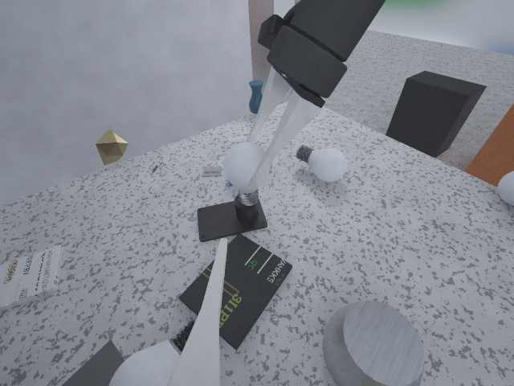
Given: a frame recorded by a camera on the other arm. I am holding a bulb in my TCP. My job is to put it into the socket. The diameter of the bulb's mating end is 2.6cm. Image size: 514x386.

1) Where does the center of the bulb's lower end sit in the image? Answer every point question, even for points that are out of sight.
(249, 198)
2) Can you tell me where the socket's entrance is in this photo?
(245, 200)
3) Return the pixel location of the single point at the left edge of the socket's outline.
(235, 201)
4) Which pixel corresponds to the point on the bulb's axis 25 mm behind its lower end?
(248, 185)
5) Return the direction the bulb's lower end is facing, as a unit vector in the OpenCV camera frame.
[0.01, 0.66, 0.76]
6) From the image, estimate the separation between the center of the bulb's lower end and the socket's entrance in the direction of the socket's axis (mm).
5.3 mm
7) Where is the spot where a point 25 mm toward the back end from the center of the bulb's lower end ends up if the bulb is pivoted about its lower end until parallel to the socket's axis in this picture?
(247, 184)
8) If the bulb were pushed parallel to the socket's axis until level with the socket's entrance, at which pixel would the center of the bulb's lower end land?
(249, 201)
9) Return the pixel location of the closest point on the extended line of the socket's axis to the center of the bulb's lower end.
(245, 197)
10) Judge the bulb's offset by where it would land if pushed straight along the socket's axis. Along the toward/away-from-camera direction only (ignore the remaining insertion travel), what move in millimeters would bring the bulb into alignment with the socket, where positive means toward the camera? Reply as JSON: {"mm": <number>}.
{"mm": -3.4}
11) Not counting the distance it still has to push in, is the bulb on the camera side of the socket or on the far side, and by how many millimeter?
On the camera side, 3.4 mm.
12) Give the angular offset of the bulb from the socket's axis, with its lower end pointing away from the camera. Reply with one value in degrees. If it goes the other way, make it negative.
5
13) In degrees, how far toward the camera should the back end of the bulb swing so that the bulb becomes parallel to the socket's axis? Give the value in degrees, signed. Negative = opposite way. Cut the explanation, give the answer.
-5
